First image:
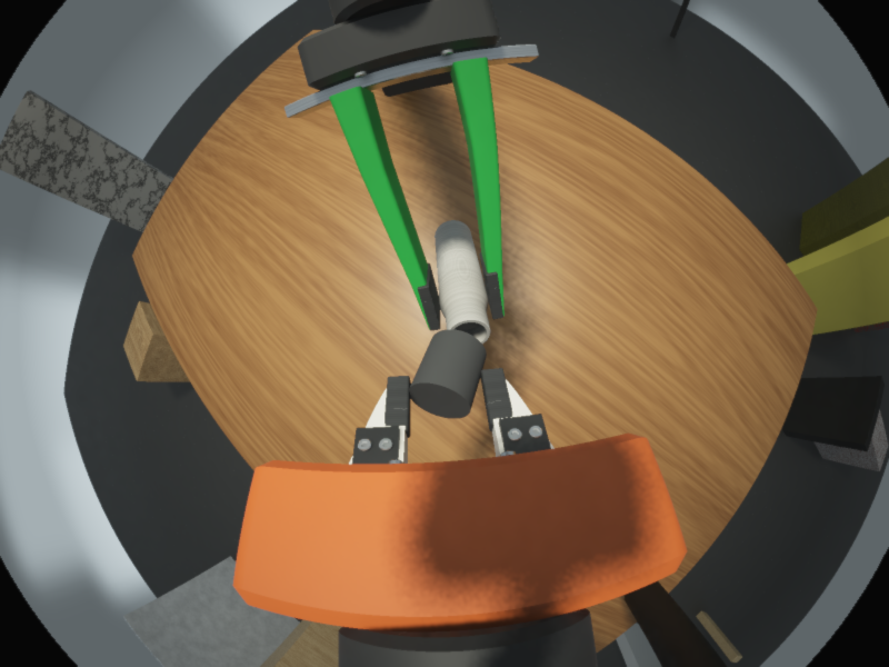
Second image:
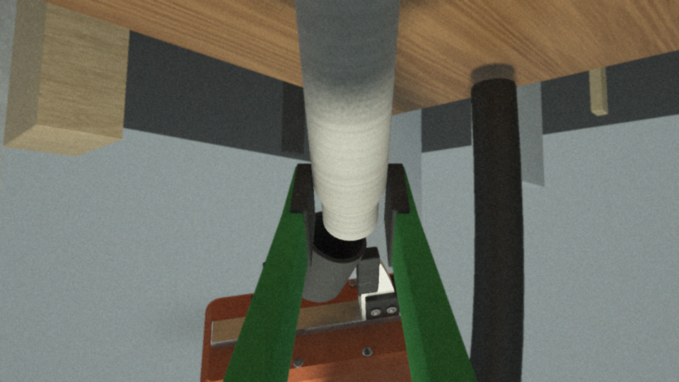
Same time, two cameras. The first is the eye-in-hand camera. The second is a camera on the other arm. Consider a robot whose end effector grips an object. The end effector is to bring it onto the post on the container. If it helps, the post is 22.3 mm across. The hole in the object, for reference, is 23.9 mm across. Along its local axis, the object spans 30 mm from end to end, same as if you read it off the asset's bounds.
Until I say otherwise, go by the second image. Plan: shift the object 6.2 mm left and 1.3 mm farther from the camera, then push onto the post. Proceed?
No. That move goes the wrong way. Swing the object's tail end 21° right and 3° farther from the camera, pivoting on its leading end. Shift the object 6.2 mm right and 1.3 mm farther from the camera. Then slide it straight on.
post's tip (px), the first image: (469, 334)
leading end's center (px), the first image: (458, 349)
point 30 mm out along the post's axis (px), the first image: (476, 384)
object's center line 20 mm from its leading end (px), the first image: (446, 382)
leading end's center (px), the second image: (335, 235)
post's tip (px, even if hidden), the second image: (350, 218)
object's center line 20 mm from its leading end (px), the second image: (321, 262)
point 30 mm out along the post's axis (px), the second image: (350, 259)
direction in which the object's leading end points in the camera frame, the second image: [0.33, -0.67, -0.66]
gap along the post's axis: 9.3 mm
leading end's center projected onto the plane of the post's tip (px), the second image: (335, 221)
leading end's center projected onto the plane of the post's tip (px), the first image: (456, 335)
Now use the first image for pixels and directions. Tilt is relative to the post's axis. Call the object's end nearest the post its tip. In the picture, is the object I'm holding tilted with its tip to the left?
No
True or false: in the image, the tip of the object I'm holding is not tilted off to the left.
True
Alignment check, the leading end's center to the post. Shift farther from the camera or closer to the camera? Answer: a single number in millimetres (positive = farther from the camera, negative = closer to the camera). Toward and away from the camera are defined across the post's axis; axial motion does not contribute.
1.0
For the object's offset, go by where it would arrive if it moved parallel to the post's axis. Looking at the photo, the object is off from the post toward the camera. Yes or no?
Yes
